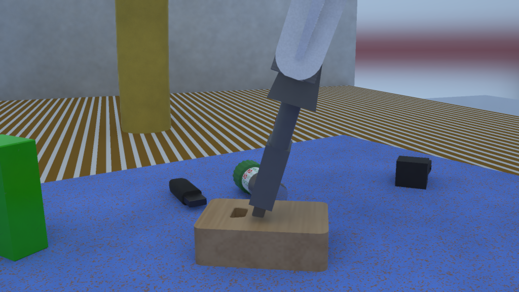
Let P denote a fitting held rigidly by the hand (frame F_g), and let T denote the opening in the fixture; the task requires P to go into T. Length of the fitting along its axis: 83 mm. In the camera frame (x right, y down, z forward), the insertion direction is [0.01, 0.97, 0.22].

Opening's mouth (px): (239, 212)
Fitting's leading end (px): (258, 211)
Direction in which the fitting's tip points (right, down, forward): [-0.26, 0.91, 0.33]
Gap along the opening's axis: 0.32 cm
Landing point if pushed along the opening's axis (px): (258, 217)
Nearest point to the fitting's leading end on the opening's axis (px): (239, 206)

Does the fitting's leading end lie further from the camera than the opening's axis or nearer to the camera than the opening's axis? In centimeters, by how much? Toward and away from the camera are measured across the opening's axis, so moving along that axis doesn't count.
0.84 cm nearer

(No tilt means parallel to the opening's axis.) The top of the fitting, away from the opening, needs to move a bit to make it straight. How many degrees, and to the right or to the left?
15.3° to the left

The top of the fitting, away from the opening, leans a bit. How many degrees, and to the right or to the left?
15.3° to the right

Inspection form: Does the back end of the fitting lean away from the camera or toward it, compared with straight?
The back end leans 7.4° toward the camera.

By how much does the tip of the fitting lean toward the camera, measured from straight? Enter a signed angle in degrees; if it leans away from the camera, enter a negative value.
-7.4°
